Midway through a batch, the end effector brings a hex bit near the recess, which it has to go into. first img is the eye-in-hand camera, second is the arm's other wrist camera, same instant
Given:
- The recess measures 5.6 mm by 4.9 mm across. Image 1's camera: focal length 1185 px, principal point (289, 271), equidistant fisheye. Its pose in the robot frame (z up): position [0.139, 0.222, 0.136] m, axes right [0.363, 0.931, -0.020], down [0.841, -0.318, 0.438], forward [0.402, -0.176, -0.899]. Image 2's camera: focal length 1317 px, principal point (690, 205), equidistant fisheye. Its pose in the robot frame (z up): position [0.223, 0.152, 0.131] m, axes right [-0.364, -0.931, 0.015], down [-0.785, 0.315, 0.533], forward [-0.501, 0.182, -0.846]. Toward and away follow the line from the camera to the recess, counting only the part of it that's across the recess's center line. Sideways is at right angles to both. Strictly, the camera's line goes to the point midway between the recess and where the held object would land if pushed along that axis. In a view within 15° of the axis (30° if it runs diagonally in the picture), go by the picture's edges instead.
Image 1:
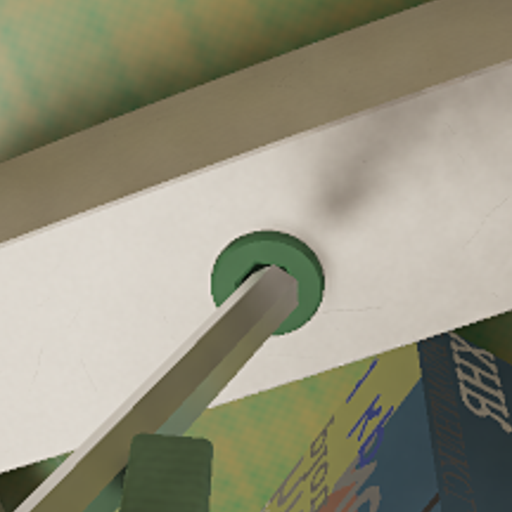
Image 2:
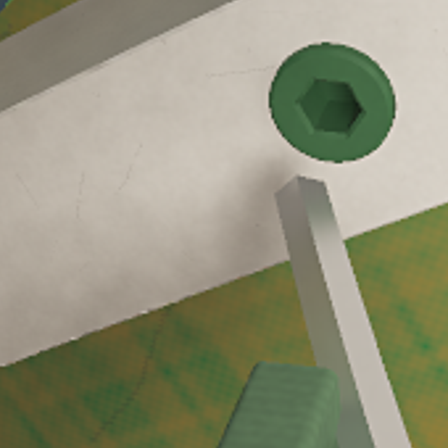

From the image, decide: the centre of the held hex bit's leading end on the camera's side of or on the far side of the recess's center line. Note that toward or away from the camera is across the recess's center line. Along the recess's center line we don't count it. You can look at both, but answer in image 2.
Far side
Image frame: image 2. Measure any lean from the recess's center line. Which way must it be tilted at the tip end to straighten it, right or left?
right
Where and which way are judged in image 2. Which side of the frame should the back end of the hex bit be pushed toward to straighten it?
Left
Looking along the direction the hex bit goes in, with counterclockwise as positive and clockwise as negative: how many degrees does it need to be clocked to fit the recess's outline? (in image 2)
18°
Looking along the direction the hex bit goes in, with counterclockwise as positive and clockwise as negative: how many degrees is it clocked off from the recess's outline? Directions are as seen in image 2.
-18°
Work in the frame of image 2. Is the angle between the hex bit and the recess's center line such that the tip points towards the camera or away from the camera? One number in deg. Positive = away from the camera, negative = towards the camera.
11
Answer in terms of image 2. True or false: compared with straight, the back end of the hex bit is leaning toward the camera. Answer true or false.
true
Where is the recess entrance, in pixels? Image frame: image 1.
(267, 288)
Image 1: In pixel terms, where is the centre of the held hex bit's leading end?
(276, 287)
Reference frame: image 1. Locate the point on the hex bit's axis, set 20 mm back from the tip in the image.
(173, 396)
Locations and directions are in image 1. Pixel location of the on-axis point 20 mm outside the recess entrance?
(258, 397)
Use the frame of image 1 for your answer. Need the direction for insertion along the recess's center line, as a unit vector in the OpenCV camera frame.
[0.02, -0.44, 0.90]
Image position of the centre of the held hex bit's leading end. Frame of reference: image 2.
(302, 198)
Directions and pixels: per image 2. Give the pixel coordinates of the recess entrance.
(329, 109)
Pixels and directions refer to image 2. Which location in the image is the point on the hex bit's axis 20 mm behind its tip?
(341, 337)
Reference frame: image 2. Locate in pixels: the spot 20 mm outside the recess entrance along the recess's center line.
(271, 238)
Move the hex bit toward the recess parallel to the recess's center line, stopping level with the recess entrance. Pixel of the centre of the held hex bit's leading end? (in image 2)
(323, 151)
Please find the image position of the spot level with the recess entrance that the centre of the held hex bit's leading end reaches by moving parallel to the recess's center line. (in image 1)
(279, 250)
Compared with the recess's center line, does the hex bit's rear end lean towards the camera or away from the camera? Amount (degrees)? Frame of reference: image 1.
2° away
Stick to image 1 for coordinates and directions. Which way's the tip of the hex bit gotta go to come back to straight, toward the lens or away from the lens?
Away
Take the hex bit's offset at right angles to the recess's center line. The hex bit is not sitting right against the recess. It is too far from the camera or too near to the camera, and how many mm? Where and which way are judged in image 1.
Too near to the camera, by 4.2 mm.
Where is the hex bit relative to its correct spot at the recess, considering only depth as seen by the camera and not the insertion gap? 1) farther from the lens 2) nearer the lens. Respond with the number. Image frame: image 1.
2
